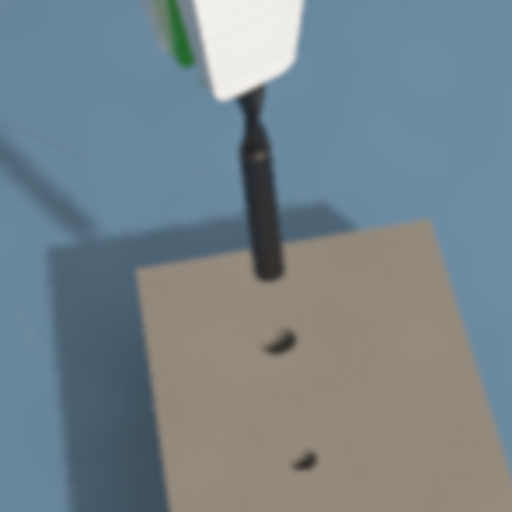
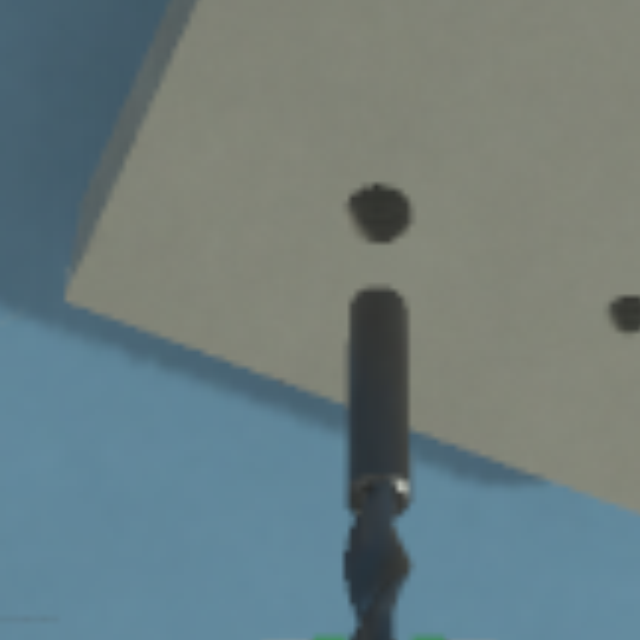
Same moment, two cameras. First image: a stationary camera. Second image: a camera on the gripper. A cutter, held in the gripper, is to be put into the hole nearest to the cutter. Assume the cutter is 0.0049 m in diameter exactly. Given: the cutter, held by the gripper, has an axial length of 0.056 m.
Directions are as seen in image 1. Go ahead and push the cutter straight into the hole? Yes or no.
Yes. It's lined up and straight, so guide it straight in.
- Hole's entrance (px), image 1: (277, 340)
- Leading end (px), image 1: (269, 273)
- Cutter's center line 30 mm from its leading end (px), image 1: (251, 120)
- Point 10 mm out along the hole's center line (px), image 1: (272, 294)
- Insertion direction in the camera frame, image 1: [0.07, 0.82, 0.57]
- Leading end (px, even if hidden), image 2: (378, 307)
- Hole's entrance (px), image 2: (378, 214)
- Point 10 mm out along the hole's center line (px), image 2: (378, 278)
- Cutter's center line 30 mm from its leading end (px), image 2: (378, 545)
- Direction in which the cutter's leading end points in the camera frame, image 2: [0.00, -0.65, 0.76]
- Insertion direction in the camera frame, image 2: [0.00, -0.66, 0.76]
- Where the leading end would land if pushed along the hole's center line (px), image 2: (378, 214)
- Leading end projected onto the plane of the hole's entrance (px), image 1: (278, 340)
